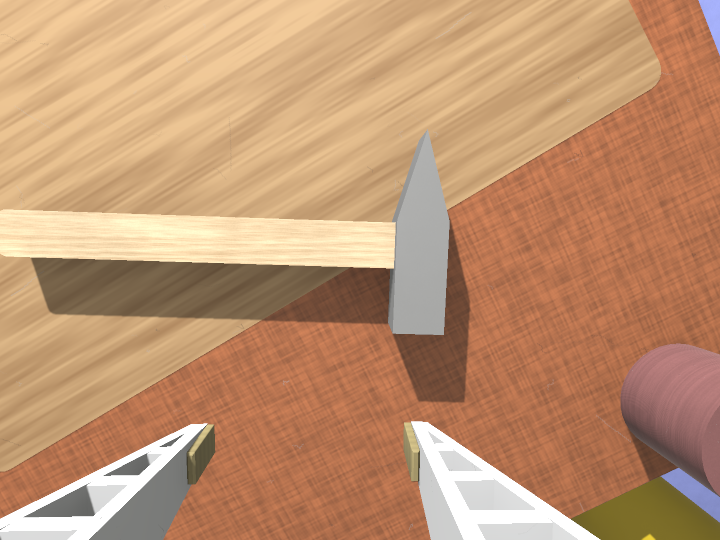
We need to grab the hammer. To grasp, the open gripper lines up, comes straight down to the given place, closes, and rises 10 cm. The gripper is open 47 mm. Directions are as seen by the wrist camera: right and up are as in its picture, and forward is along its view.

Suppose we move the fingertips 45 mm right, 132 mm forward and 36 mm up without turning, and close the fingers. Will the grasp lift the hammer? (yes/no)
yes

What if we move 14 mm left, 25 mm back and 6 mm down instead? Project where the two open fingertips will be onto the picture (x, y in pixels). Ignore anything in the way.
(94, 522) and (342, 518)

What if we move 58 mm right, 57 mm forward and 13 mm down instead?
(417, 411) and (538, 410)

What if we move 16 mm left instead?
(152, 437) and (340, 435)

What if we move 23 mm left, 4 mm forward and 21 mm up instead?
(134, 350) and (315, 349)
